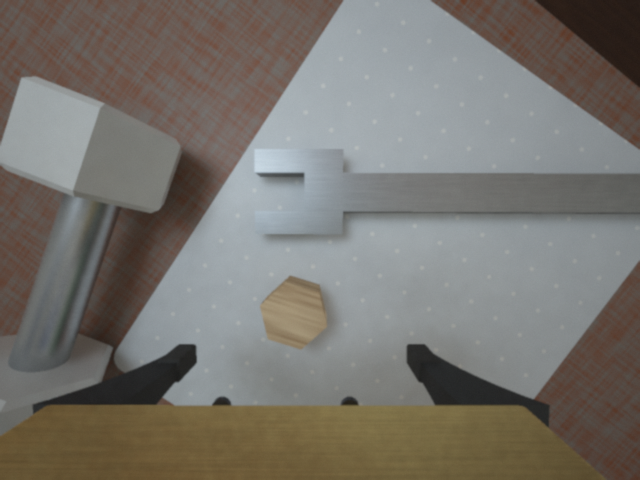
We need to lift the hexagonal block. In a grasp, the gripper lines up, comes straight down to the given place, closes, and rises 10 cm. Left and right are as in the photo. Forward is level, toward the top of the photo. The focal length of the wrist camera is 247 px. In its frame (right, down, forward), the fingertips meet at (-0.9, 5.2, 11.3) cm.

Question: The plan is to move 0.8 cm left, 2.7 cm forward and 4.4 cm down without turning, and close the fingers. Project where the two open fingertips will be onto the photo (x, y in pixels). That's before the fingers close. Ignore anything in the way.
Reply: (218, 276) and (371, 276)

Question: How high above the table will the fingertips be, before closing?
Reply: 1.1 cm

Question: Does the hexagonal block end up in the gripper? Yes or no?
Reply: No

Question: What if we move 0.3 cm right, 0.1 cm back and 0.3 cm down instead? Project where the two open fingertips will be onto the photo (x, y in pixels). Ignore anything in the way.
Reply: (207, 351) and (410, 351)

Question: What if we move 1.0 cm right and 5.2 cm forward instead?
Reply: (215, 240) and (429, 239)
